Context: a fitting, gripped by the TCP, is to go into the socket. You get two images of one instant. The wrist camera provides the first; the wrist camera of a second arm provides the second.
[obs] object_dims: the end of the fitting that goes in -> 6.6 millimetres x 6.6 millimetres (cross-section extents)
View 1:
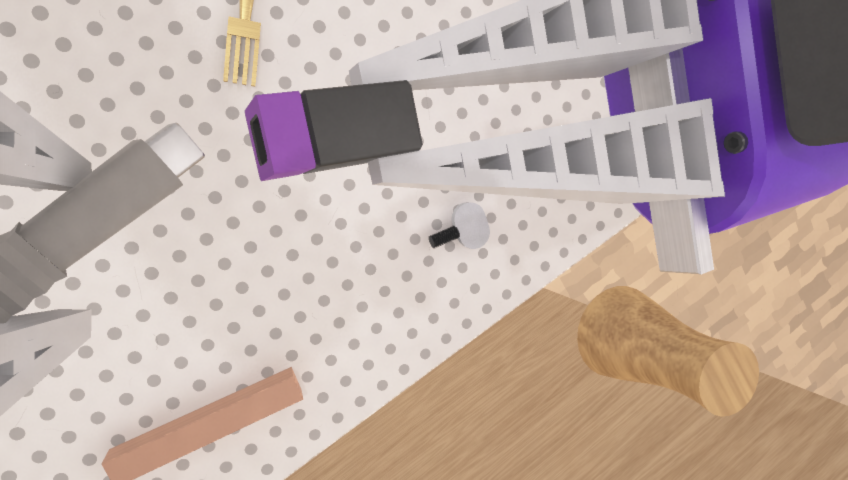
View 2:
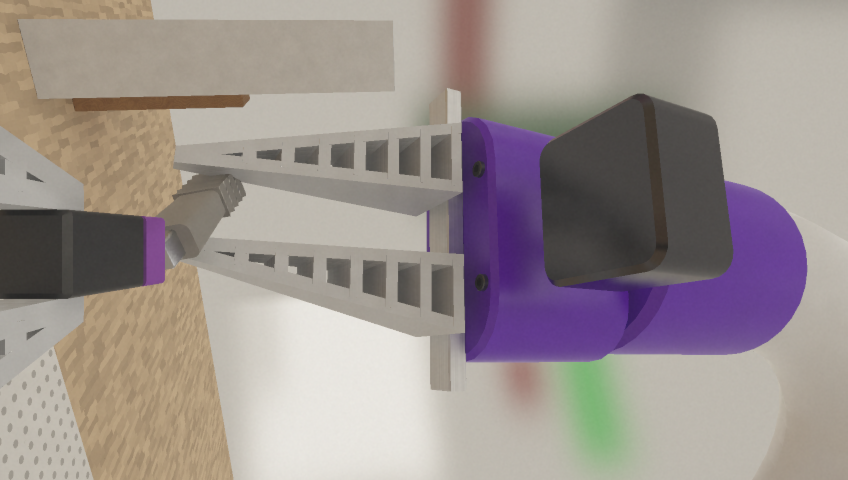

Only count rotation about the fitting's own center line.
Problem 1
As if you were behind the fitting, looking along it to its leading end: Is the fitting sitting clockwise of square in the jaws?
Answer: yes
